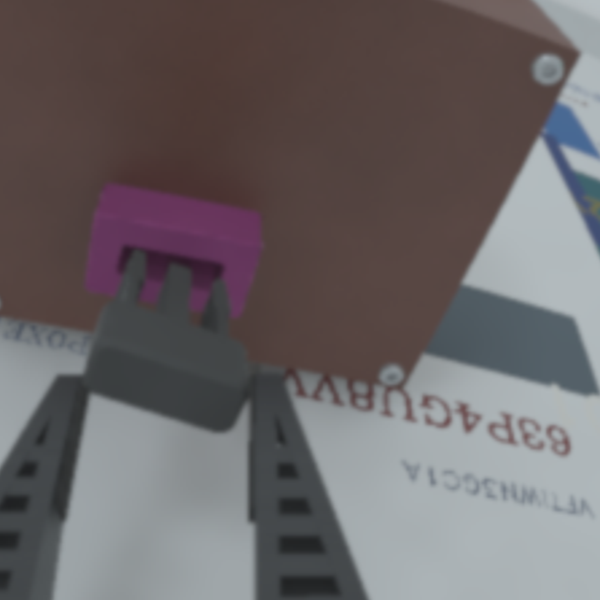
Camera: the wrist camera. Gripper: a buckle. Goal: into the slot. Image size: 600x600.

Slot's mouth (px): [170, 269]
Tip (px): [174, 281]
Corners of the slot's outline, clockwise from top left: [121, 243], [226, 263], [217, 293], [115, 274]
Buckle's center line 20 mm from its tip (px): [170, 328]
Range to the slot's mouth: 15.9 cm
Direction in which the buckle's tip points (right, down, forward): [-0.06, -0.56, 0.83]
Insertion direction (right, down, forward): [0.00, -0.75, 0.66]
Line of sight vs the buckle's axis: 24°
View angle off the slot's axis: 38°
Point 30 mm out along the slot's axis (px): [156, 374]
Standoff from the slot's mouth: 0.0063 m
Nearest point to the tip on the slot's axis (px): [167, 288]
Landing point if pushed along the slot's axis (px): [177, 262]
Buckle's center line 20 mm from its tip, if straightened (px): [165, 352]
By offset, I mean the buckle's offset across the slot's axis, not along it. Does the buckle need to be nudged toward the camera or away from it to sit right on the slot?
Away from it
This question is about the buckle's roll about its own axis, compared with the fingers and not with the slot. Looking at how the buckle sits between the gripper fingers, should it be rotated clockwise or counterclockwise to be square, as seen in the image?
Counterclockwise
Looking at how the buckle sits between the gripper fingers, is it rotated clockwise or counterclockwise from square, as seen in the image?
Clockwise
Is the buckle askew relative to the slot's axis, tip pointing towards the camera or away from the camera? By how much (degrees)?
Away, 15°
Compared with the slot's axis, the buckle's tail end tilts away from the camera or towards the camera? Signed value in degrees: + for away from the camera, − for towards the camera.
-15
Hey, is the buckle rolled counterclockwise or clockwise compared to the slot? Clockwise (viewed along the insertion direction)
Clockwise
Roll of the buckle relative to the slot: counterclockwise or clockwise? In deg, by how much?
Clockwise, 9°
